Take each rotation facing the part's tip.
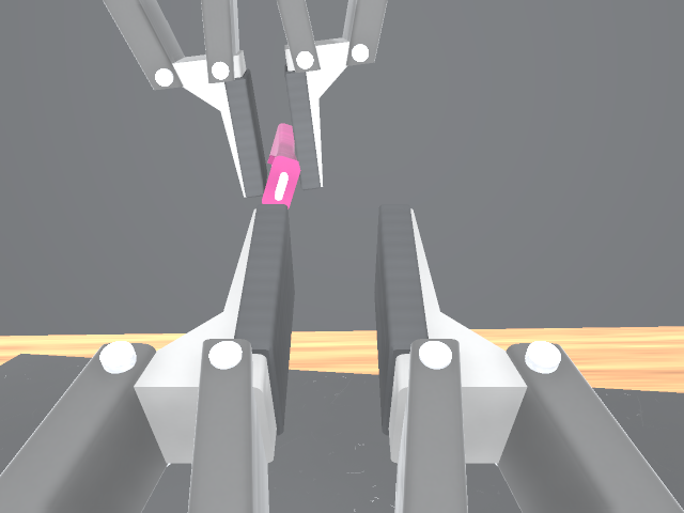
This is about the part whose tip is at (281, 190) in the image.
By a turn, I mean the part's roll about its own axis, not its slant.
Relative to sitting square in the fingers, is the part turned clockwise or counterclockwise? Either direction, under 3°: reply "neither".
Clockwise
